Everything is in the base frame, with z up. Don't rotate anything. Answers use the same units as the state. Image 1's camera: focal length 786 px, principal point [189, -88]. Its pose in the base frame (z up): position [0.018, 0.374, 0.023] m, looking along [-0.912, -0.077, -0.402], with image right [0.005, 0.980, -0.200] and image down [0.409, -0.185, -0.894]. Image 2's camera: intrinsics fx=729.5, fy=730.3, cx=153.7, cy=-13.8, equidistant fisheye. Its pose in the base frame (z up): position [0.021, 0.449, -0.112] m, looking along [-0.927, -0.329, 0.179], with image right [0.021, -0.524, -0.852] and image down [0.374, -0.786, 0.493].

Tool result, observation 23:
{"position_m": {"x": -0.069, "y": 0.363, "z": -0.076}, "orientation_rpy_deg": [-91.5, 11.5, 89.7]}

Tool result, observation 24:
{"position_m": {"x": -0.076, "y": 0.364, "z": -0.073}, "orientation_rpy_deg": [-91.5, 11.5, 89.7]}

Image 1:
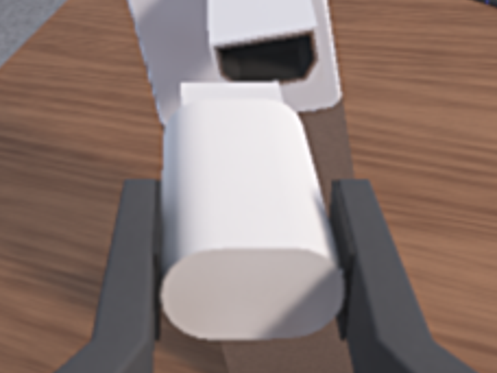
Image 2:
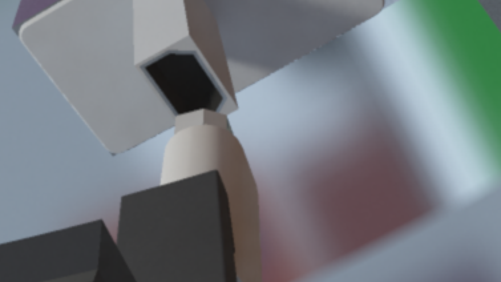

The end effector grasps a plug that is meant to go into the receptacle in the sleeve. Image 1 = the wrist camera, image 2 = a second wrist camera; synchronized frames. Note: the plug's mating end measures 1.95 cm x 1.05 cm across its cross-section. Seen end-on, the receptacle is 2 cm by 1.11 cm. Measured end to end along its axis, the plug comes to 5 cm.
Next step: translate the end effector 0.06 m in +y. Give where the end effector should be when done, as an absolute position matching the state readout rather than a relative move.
{"x": -0.076, "y": 0.424, "z": -0.073}
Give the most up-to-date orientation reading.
[-91.5, 11.5, 89.7]
